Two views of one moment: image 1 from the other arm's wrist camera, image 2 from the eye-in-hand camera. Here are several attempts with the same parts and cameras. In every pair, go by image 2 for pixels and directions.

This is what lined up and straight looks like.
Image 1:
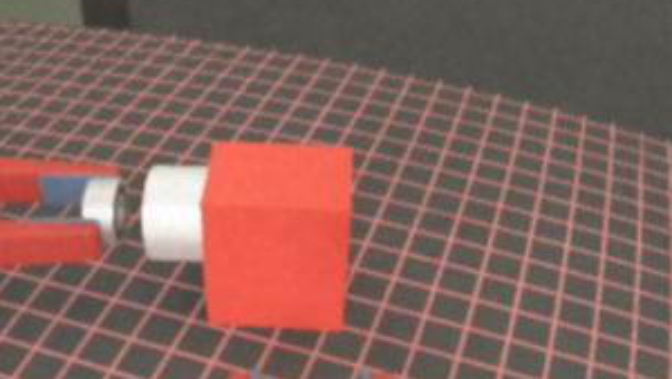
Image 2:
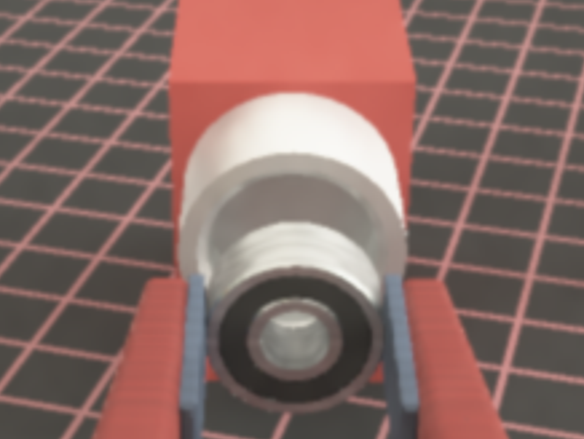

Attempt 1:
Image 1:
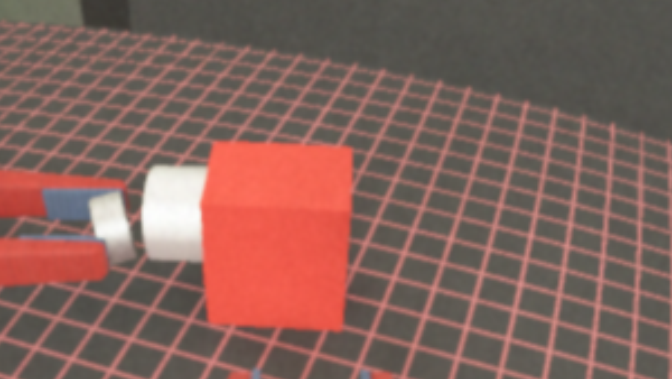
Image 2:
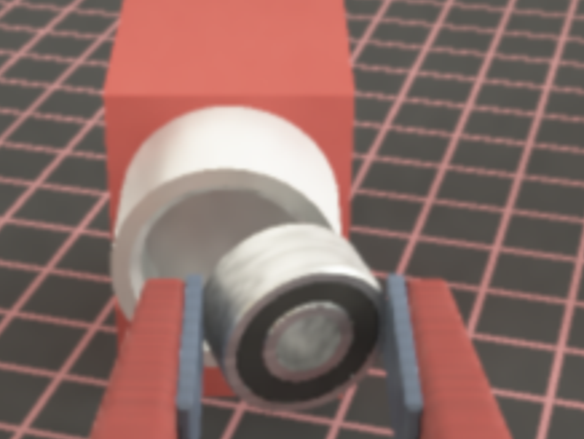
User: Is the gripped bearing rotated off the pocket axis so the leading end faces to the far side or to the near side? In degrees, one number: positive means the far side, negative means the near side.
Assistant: -6
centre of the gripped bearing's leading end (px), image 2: (280, 297)
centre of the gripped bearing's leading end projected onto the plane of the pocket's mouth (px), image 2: (280, 268)
